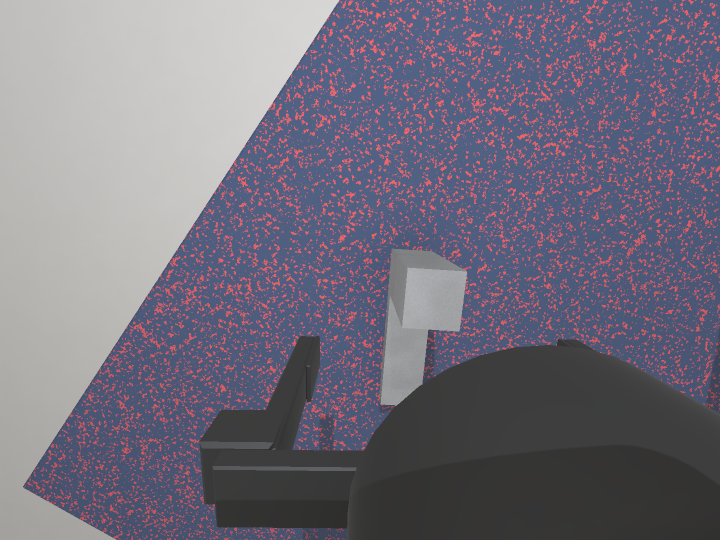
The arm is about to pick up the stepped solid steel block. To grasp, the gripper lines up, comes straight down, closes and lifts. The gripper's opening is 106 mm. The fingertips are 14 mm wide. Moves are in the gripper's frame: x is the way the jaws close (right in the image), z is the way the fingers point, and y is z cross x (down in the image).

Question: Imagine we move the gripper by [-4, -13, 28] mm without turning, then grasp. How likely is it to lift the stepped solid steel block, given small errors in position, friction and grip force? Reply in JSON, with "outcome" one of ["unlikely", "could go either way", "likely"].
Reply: {"outcome": "likely"}

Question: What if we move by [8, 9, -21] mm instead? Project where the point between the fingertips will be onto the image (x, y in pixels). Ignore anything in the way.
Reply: [470, 397]

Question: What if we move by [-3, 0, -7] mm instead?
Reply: [435, 359]

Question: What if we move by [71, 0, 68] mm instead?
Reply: [521, 308]

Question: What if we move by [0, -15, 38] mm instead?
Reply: [423, 297]

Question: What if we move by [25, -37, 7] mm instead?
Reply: [495, 269]

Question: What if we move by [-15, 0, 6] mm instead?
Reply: [402, 346]

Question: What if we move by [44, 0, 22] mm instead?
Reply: [513, 334]

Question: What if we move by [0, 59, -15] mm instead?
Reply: [438, 494]
